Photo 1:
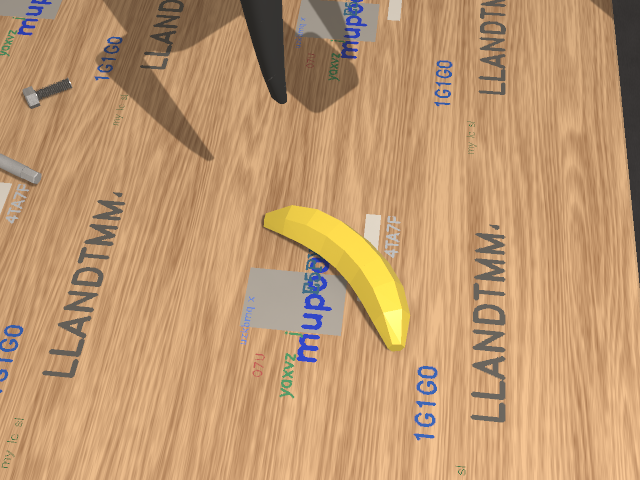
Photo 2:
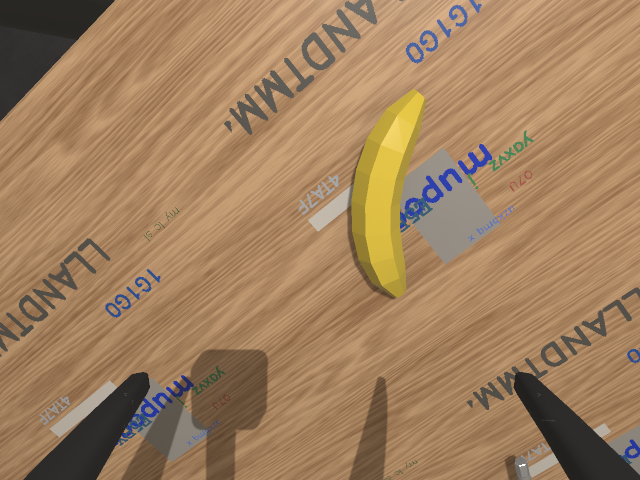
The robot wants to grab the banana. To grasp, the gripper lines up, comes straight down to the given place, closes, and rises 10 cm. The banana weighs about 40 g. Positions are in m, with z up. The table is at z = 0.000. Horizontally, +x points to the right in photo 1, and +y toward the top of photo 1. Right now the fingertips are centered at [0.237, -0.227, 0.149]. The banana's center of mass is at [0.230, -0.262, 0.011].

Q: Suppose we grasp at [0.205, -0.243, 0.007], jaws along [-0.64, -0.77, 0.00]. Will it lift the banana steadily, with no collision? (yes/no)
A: yes
